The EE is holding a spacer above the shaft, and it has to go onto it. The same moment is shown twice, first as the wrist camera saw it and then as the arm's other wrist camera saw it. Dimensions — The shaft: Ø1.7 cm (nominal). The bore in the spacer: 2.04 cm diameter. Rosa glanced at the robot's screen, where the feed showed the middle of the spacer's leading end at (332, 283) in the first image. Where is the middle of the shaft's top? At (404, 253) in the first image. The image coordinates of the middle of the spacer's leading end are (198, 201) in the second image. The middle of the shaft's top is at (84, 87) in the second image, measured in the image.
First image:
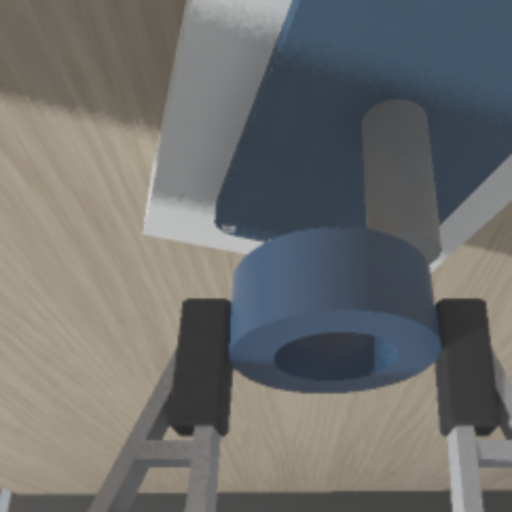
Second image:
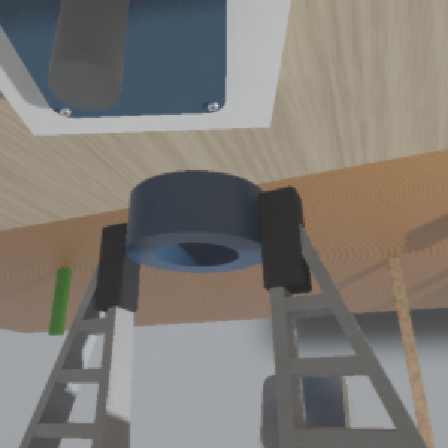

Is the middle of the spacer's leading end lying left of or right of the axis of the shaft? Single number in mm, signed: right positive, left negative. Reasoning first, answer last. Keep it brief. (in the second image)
Leading end at (198, 201), shaft at (84, 87)
Gap along the axis ≈ 22.1 mm
Pushed straight on, it lands at (198, 128)
Its miss has a component of 115.5 px right
Scale that way ≈ 3.95 px/mm
Offset = 115.5 / 3.95 = 29.2 mm
So: 29.2
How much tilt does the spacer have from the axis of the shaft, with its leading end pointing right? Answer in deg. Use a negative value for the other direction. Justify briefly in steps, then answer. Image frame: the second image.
Leading end at (198, 201)
10 mm back along its center line: (197, 239)
If it were straight, that would be at (197, 238)
The difference has a component of 0.3 px left
At about 4.05 px/mm, that's 0.3 / 4.05 = 0.1 mm
Its tail end leans asin(0.1 / 10) = 1° that way, so its leading end points right
So: 1
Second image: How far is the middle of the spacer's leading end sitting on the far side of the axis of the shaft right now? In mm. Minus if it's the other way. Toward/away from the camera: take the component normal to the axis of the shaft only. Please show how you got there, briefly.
The second image: leading end at (198, 201), shaft at (84, 87)
The first image: leading end at (332, 283), shaft at (404, 253)
Let g be the gap along the axis, d the offset away from the second image's camera, and s the offset to the right in the second image
s ≈ 29.3 mm
In the second image it looks 21.2 mm out along the axis: 0.77 g + 0.62 d - 0.11 s = 21.2
In the first image it looks 4.0 mm out along the axis: 0.86 g - 0.37 d - 0.36 s = 4.0
Solving: g = 22.1 mm, d = 12.0 mm
So: 12.0
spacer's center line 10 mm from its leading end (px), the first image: (334, 335)
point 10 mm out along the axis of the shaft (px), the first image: (407, 291)
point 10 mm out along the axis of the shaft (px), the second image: (80, 122)
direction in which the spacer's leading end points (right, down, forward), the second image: [0.02, -0.94, 0.35]
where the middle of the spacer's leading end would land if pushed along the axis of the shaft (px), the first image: (330, 181)
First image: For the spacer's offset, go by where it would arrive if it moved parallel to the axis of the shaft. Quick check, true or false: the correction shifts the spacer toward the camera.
False
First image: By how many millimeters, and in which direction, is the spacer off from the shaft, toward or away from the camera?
27.9 mm toward the camera
